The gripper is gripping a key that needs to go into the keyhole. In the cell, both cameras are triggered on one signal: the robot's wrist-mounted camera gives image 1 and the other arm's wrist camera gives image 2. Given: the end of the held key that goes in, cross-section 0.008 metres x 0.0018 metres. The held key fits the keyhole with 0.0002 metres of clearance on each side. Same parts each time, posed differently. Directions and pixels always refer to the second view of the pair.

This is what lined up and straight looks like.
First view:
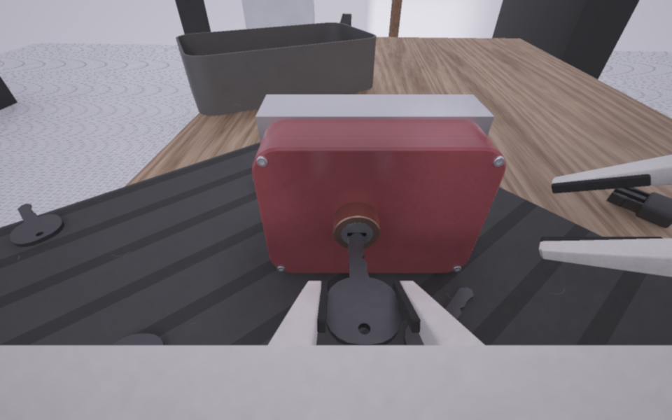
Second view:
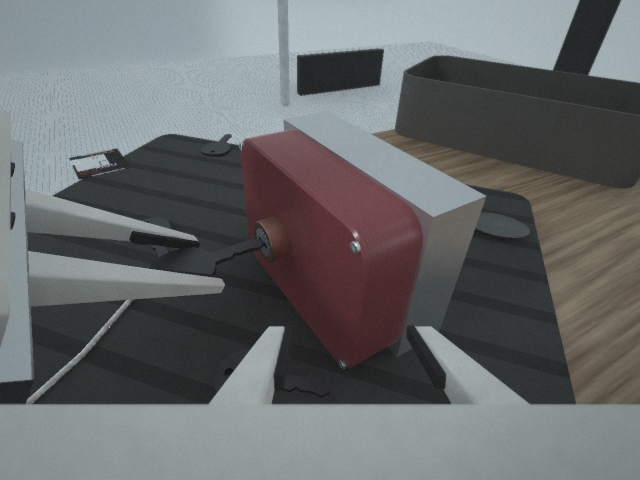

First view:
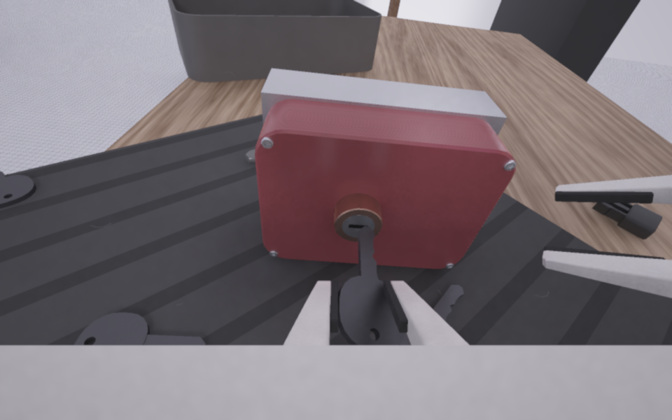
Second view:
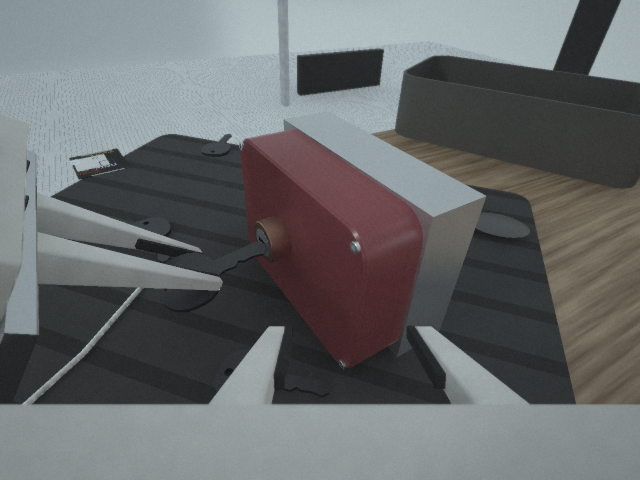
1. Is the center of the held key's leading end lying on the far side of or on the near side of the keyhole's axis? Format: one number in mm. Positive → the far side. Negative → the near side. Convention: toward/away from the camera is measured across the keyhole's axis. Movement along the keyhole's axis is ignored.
-2.8
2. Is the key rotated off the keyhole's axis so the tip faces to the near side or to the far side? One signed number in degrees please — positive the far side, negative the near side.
-4
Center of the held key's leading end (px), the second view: [265, 246]
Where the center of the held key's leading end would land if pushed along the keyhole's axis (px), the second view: [266, 246]

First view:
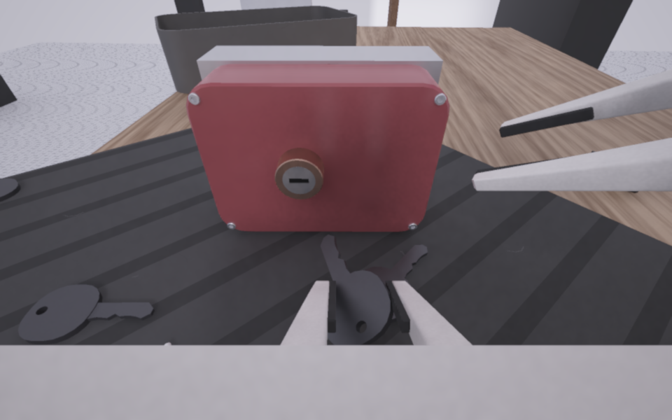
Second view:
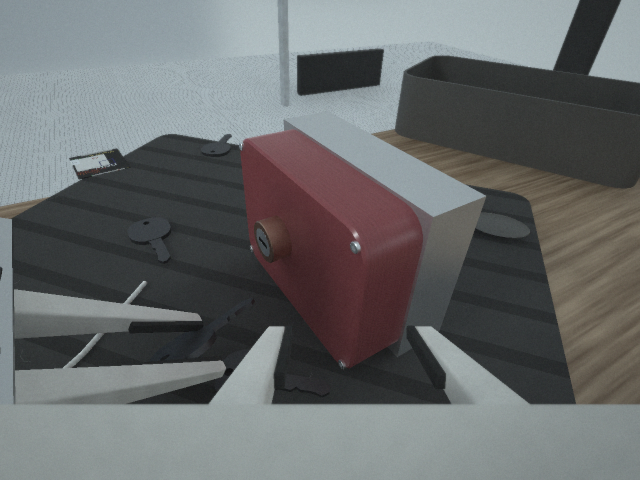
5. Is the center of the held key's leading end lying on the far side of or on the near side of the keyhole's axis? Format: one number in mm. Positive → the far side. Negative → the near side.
6.1
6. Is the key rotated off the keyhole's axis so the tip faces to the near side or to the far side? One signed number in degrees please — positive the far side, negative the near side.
13
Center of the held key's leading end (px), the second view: [252, 299]
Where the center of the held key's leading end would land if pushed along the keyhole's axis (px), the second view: [276, 290]

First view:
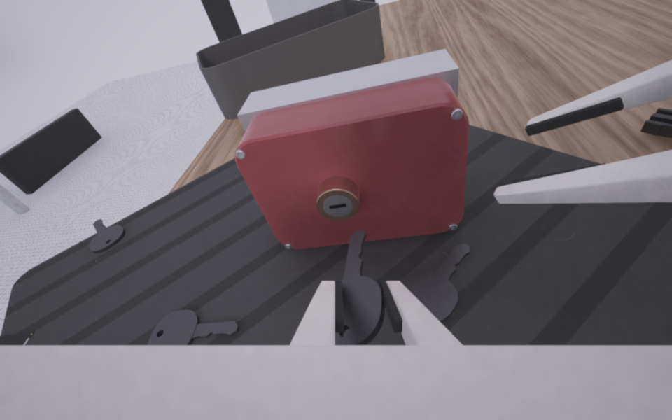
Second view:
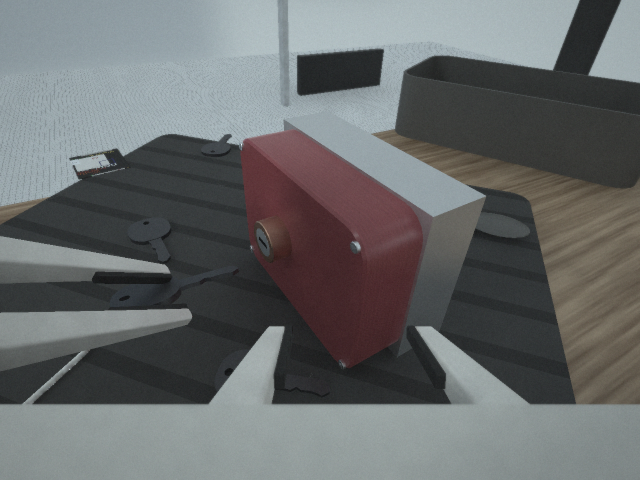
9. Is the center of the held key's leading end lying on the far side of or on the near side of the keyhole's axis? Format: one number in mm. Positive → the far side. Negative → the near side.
-7.2
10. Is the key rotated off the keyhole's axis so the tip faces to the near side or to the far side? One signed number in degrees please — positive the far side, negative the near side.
-5
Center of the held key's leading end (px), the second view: [237, 269]
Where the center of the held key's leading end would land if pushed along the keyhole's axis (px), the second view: [273, 256]

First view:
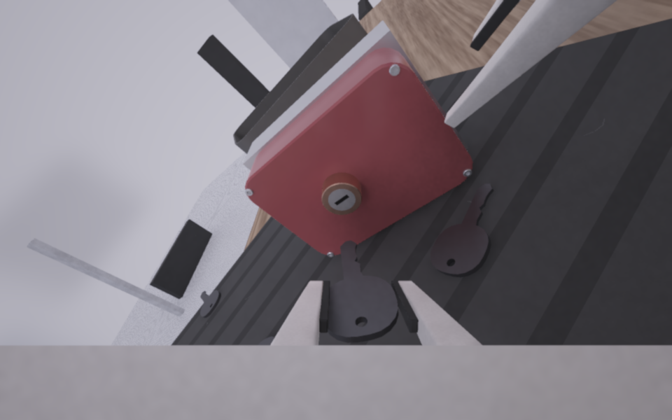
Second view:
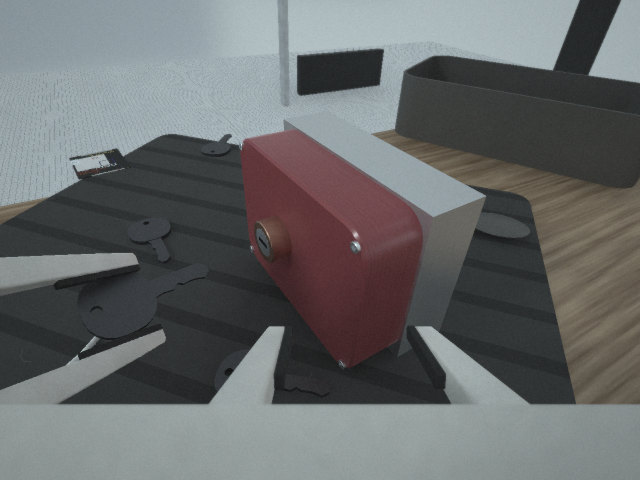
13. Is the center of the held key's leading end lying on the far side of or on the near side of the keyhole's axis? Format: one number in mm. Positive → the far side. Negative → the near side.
2.2
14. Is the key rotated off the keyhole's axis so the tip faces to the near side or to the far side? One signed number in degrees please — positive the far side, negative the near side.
10
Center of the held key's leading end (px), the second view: [207, 268]
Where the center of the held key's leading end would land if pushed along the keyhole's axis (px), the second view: [263, 249]

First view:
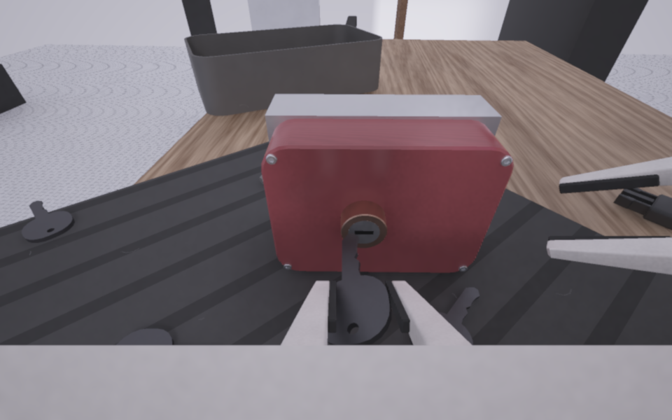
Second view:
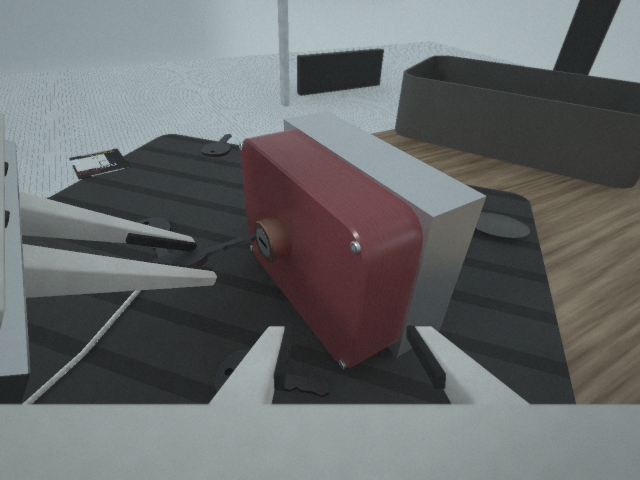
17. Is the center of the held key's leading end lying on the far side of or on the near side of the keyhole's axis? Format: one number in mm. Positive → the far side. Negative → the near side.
4.4
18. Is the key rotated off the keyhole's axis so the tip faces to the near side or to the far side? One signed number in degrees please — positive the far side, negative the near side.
0
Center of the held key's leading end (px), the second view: [254, 237]
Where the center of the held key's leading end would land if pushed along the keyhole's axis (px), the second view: [257, 236]
